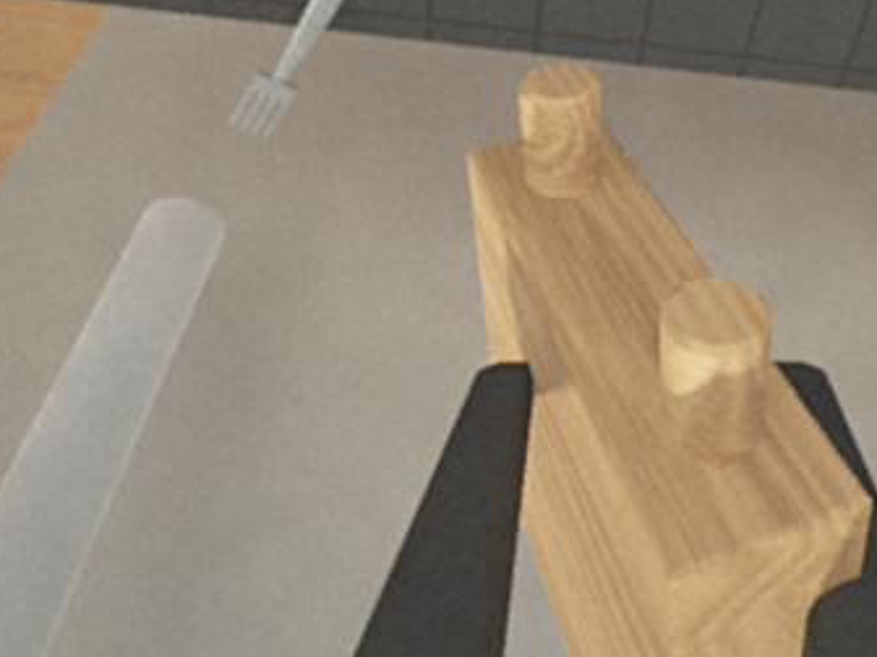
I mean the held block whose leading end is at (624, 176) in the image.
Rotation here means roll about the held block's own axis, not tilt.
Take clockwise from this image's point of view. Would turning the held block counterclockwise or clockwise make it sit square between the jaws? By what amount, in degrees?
clockwise, 23.1 deg
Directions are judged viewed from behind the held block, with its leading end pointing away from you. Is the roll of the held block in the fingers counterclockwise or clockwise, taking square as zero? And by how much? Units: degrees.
clockwise, 23.1 deg
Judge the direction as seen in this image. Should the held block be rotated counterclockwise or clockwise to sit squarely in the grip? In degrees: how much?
clockwise, 23.1 deg
